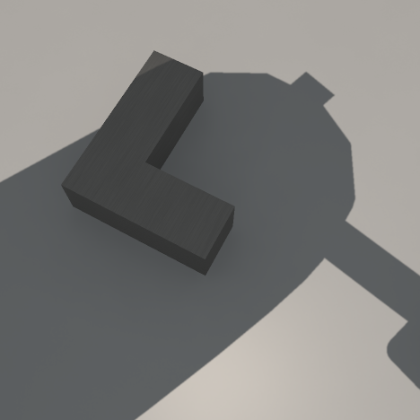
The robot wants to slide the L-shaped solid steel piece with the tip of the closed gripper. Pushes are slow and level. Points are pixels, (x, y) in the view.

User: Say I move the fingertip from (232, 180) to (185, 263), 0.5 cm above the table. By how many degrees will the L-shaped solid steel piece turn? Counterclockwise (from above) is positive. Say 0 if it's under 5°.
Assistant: -35
